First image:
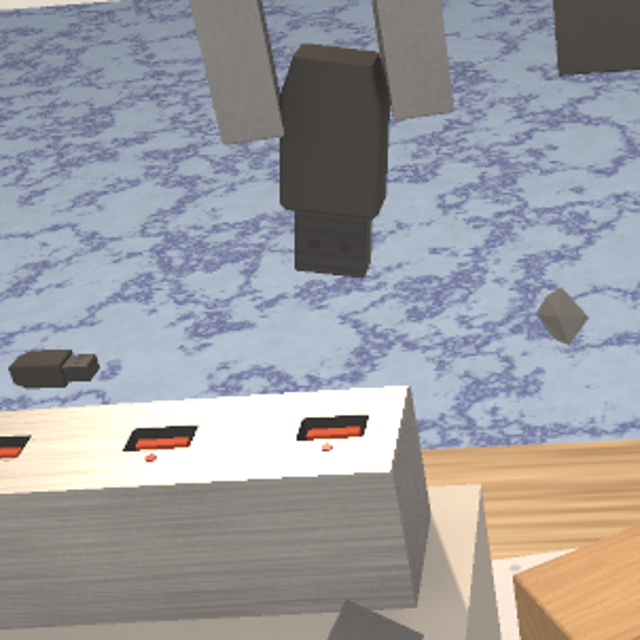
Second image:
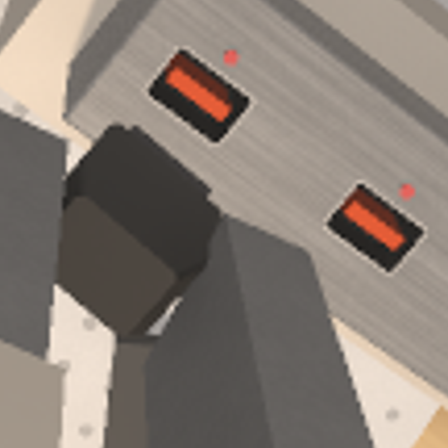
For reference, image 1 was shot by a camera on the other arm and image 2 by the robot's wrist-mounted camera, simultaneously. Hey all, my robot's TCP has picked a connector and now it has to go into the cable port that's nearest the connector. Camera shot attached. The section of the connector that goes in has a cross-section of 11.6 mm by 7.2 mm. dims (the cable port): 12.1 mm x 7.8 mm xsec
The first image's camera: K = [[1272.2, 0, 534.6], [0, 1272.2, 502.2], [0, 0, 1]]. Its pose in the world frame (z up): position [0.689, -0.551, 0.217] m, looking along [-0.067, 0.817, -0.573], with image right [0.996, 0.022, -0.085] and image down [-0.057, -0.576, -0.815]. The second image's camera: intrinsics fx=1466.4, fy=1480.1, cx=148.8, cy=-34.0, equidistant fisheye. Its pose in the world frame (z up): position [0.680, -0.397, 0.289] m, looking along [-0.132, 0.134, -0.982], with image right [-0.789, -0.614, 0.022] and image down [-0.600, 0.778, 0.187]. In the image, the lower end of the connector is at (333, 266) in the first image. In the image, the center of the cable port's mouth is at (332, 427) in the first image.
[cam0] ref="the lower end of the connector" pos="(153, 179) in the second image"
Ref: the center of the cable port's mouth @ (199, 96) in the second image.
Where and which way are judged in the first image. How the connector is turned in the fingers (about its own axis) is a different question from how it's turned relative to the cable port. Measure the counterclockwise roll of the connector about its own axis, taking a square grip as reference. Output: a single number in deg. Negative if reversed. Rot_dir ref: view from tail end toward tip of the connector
-13.5
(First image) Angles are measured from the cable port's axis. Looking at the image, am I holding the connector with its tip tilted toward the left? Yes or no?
Yes
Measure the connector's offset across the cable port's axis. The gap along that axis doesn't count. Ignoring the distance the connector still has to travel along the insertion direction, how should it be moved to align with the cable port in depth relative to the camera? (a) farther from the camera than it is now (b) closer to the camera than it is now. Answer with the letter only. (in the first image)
b
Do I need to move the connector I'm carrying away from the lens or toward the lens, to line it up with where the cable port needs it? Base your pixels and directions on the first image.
I need to move it toward the lens.
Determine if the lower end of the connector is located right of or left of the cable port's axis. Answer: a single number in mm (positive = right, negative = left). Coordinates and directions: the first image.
5
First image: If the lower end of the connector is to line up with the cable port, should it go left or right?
left
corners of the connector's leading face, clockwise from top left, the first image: (302, 253), (371, 261), (364, 279), (293, 271)
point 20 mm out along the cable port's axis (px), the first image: (311, 325)
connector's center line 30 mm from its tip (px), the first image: (336, 84)
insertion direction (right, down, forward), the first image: [0.08, 0.82, 0.57]
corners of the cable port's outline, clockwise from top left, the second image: (181, 46), (253, 100), (216, 145), (144, 92)
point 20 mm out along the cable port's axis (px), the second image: (208, 142)
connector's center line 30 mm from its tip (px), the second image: (109, 253)
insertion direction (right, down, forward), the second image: [-0.02, -0.19, 0.98]
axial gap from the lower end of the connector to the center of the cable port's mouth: 28 mm
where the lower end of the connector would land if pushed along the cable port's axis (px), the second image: (148, 110)
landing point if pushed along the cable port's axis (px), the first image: (360, 409)
